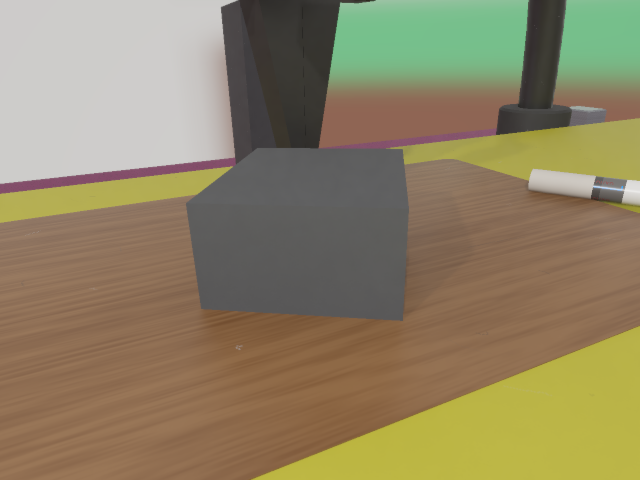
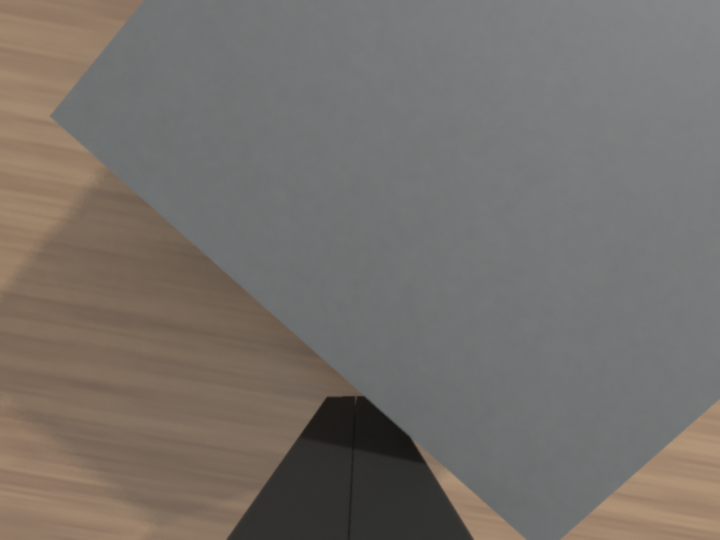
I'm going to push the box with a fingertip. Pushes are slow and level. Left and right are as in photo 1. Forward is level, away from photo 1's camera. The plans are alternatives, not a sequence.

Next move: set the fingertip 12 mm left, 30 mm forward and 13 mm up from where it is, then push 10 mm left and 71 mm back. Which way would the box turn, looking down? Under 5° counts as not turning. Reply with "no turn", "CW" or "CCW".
CCW

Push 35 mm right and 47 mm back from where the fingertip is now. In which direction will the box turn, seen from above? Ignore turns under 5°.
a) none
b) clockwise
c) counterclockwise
b

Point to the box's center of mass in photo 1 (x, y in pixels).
(316, 217)

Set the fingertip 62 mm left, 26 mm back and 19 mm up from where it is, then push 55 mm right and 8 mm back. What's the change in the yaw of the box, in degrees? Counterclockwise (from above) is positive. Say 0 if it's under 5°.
-17

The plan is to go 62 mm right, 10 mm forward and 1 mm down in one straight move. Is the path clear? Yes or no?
Yes

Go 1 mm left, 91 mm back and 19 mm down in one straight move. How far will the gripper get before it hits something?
About 1 mm

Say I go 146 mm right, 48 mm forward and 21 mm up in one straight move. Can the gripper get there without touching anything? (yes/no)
yes

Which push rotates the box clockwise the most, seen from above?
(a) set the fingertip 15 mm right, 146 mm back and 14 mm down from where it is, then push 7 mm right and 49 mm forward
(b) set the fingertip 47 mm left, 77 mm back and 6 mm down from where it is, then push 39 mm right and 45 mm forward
(b)

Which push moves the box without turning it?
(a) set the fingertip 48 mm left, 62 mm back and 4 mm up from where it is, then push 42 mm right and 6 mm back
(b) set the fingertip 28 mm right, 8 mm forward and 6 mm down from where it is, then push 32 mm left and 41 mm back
(a)

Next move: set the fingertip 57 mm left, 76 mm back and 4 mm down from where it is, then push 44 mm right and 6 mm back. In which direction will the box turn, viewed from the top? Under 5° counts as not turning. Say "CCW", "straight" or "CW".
CCW

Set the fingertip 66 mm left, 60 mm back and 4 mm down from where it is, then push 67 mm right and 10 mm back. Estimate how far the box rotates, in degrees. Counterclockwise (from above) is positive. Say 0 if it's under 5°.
0

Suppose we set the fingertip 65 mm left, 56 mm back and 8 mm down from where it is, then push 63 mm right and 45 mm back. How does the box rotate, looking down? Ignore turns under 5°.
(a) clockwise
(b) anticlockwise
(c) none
b
